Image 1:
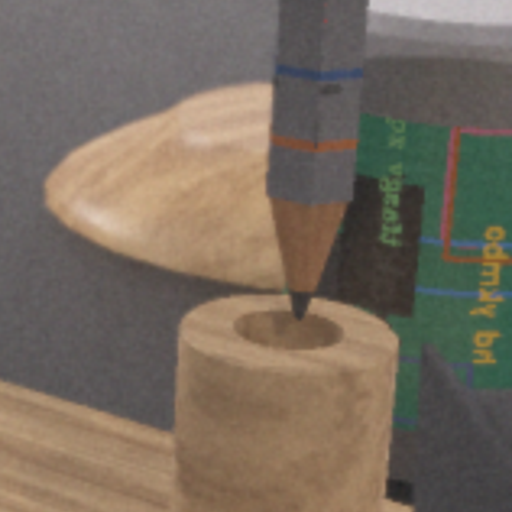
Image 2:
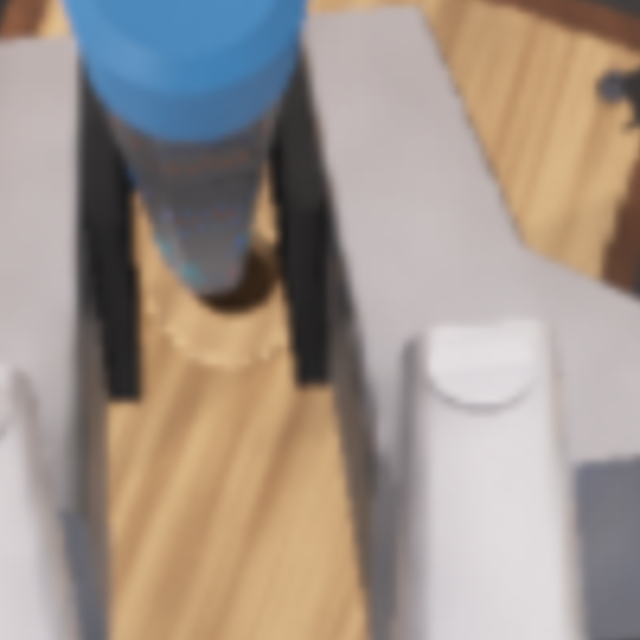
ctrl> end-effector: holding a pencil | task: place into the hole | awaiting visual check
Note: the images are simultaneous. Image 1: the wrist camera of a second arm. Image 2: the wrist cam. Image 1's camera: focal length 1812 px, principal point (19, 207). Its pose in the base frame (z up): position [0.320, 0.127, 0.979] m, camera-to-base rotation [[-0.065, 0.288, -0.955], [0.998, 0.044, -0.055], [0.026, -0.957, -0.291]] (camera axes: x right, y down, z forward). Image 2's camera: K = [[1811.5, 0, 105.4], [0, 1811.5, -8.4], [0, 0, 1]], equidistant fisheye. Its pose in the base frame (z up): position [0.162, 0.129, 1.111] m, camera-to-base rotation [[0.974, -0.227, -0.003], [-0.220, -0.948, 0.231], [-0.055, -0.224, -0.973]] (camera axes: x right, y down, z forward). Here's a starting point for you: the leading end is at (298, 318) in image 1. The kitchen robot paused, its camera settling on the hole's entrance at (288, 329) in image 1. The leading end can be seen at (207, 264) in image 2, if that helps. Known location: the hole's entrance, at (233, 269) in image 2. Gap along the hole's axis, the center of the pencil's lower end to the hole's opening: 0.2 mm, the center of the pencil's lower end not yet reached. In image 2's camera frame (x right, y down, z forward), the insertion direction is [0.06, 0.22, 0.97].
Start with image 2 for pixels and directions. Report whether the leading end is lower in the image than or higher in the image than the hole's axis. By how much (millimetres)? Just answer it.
0.5 mm higher
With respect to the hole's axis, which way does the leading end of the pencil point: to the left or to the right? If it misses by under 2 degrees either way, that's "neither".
neither
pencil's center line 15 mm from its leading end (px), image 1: (311, 157)
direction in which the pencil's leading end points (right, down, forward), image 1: [-0.03, 0.96, 0.29]
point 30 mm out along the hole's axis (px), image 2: (238, 244)
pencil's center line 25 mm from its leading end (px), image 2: (205, 243)
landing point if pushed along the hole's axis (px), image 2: (207, 264)
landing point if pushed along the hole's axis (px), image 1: (298, 320)
